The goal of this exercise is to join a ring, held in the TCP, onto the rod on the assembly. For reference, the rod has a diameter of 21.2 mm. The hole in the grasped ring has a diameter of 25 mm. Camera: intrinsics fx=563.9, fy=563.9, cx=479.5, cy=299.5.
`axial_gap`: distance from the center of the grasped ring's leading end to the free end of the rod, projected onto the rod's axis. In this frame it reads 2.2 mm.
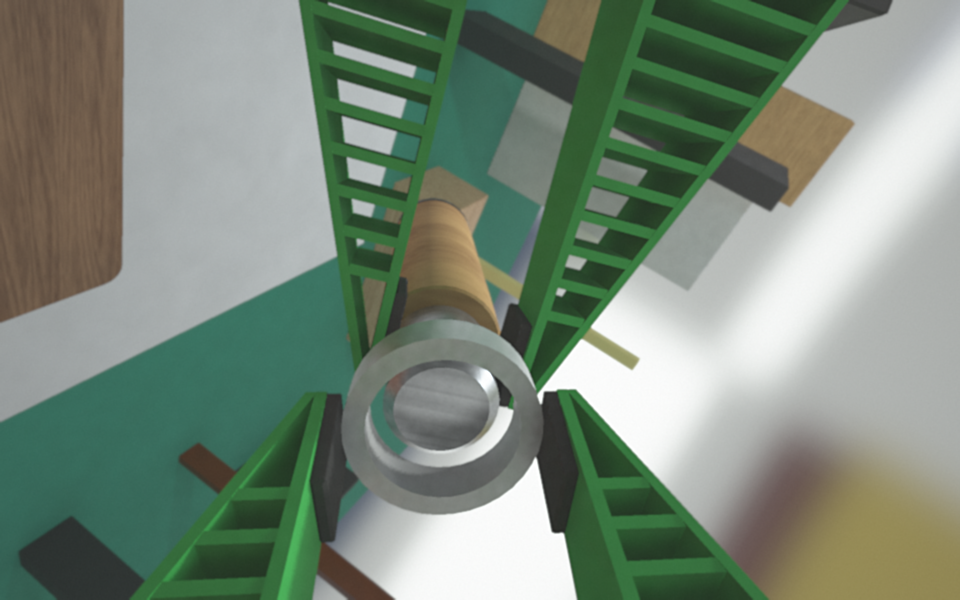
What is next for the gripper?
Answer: Tilt the ring's back end 2° away from the camera, pivoting on its leading end. Shift the ring 2.4 mm away from the camera. Then slide it straight on.
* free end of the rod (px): [441, 410]
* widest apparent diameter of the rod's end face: 96 px
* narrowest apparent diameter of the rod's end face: 83 px
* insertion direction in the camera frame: [-0.09, -0.35, 0.93]
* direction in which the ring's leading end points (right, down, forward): [-0.09, -0.32, 0.94]
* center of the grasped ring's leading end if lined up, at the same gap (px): [442, 417]
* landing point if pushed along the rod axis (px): [442, 399]
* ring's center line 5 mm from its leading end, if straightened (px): [443, 421]
